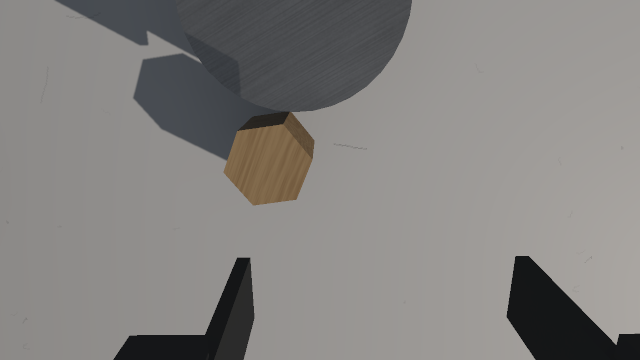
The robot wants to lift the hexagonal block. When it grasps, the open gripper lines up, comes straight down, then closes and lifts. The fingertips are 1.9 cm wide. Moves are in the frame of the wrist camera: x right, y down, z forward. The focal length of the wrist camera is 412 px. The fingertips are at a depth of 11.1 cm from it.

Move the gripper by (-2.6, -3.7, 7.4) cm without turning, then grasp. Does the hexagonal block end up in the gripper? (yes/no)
yes

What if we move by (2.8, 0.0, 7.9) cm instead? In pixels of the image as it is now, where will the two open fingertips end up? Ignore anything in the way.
(341, 242) and (491, 241)

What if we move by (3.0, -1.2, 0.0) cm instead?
(363, 242) and (620, 240)

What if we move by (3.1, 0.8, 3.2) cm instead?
(356, 285) and (556, 284)

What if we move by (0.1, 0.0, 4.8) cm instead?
(276, 254) and (455, 253)

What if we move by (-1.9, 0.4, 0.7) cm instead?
(189, 292) and (429, 291)
